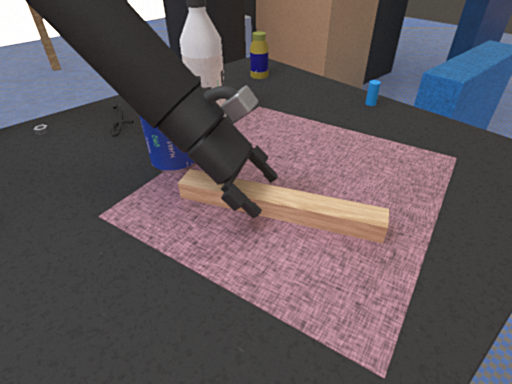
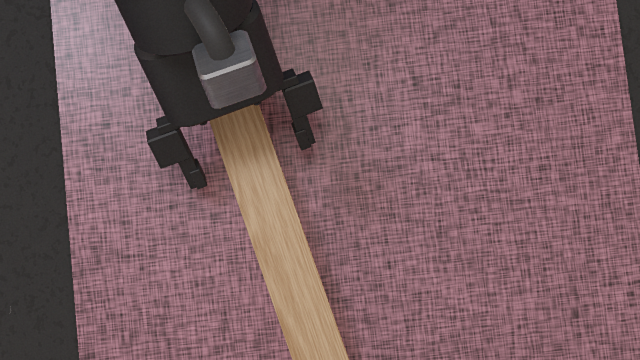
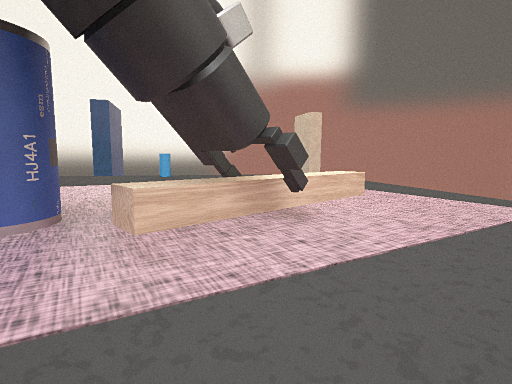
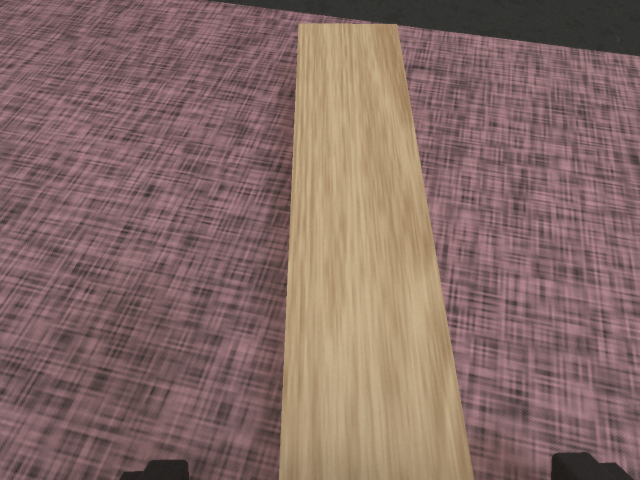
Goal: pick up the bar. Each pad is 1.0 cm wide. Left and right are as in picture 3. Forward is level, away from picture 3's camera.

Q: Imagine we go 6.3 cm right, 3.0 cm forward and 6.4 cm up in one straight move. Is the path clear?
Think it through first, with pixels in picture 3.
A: Path of the gripper's tip: (264, 183) to (333, 111)
Height above the table: 2.0 cm to 8.4 cm
Nothing is in the way.
Answer: Yes.
